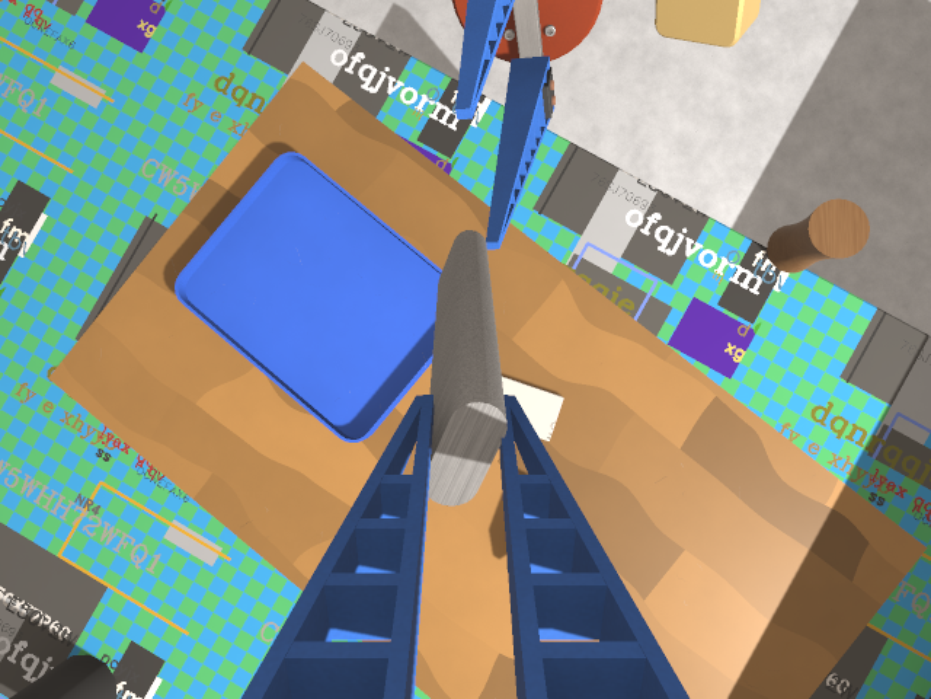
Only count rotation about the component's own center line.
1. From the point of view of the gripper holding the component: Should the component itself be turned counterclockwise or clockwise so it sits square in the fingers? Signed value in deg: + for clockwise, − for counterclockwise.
-21.2

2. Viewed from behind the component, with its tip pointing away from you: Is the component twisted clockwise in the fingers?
yes

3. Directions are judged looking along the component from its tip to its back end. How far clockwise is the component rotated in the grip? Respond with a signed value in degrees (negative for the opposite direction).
-21.2

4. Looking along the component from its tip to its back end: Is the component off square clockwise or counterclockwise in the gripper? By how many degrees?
21.2 degrees counterclockwise
